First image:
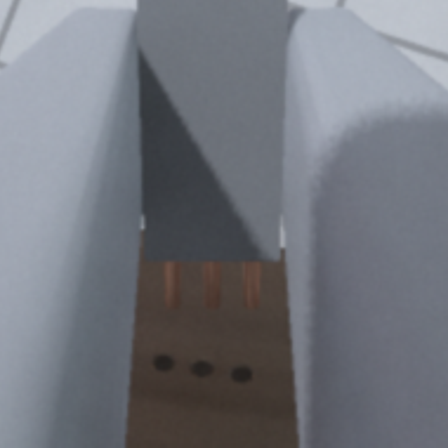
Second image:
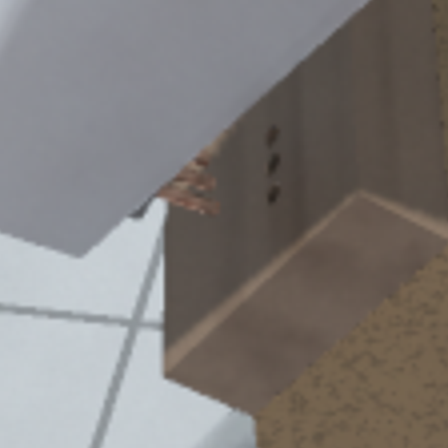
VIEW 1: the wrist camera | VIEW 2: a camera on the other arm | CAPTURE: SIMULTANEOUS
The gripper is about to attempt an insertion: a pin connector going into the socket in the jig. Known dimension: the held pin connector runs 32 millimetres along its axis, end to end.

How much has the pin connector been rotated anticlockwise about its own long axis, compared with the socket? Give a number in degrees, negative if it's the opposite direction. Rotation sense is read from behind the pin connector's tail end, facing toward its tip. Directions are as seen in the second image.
10
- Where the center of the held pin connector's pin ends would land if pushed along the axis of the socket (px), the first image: [211, 327]
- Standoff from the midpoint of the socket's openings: 3.0 mm
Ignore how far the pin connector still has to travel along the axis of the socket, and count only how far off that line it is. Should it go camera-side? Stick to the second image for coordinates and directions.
Yes.
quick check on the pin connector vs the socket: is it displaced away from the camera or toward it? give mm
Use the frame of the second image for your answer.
away from the camera, 3.2 mm
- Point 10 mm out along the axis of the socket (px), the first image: [203, 290]
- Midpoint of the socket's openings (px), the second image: [272, 164]
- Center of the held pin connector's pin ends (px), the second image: [211, 184]
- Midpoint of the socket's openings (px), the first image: [202, 367]
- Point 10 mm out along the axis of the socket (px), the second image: [179, 118]
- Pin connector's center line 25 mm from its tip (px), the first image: [212, 62]
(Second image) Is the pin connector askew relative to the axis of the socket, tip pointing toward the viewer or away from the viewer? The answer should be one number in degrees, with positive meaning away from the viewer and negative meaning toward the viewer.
-3
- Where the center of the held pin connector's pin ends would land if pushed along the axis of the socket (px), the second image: [239, 197]
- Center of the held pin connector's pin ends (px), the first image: [212, 305]
